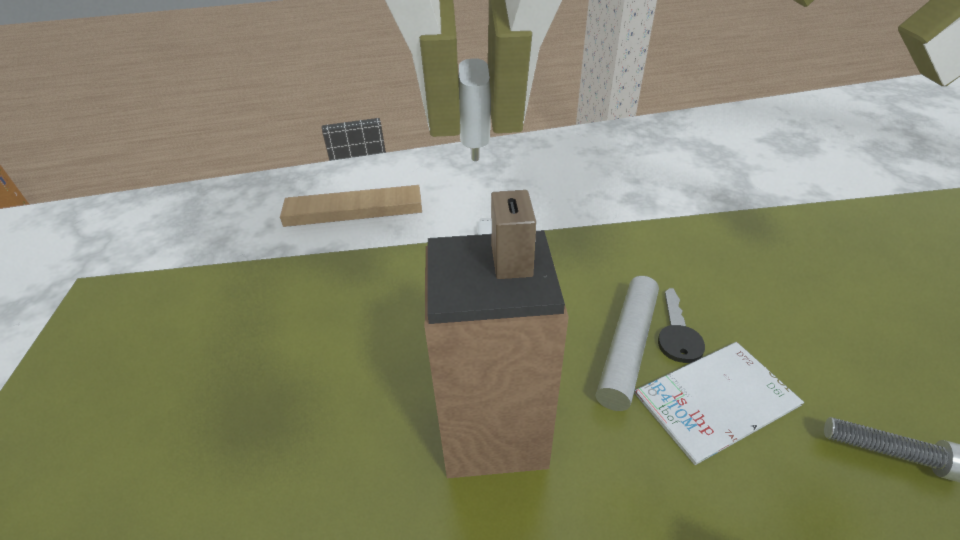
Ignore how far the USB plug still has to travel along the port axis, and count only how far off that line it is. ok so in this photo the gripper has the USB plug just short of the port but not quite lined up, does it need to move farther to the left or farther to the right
farther to the right
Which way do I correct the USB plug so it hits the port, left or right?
right
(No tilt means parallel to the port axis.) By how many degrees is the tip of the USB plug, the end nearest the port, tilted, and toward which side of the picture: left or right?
1.9° to the left
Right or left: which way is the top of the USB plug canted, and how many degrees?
Right, 1.9 degrees
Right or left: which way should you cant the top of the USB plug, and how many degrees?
Left, 1.9 degrees
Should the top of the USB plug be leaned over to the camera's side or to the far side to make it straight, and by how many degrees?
To the far side, 17.9 degrees.
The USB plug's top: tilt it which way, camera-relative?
Away from the camera.
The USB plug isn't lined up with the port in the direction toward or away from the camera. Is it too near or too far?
Too far
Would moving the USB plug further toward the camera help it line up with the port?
Yes
